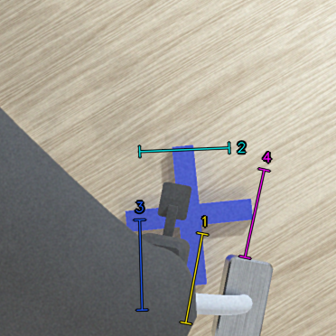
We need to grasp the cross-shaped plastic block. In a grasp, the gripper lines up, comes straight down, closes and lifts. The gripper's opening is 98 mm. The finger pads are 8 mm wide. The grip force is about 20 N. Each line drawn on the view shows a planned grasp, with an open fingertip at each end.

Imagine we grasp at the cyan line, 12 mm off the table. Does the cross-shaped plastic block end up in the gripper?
Yes.
